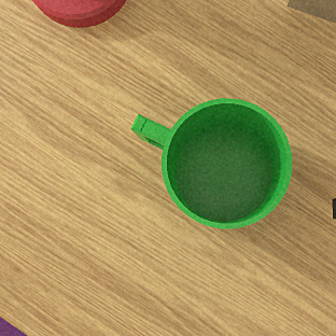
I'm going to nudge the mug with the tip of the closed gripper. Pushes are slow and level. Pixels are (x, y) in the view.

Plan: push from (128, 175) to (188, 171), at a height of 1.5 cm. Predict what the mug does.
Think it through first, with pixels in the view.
In the view, it goes mostly right.
The center of mass is at (218, 166).
The push's line passes through the center of mass.
Pushing right, through the center of mass, slides it with almost no turn.
Answer: It slides along with almost no turn.
